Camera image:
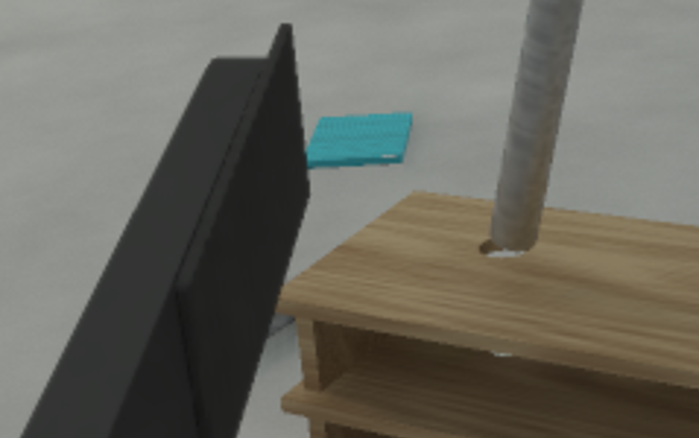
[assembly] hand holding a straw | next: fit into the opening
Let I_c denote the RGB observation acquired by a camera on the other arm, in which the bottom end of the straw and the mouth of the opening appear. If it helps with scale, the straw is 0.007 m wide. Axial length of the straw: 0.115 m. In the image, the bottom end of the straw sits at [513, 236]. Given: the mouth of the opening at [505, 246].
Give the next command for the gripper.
Tilt the straw's rear end 12 deg left and 16 deg away from the camera, pivoting on its tip. Move the straw 0.13 cm left and 1.22 cm away from the camera. Then slide it straight in.
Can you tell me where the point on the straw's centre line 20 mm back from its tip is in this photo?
[533, 123]
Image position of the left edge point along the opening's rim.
[478, 248]
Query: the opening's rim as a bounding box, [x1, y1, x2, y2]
[478, 236, 531, 257]
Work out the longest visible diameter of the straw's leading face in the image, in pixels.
49 px
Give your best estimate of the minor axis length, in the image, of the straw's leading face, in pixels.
30 px
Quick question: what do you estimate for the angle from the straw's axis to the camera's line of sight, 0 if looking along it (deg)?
52 deg
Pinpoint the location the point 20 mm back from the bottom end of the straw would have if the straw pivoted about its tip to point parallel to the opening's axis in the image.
[502, 105]
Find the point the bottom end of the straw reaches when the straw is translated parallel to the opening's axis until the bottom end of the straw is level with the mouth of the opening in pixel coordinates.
[516, 279]
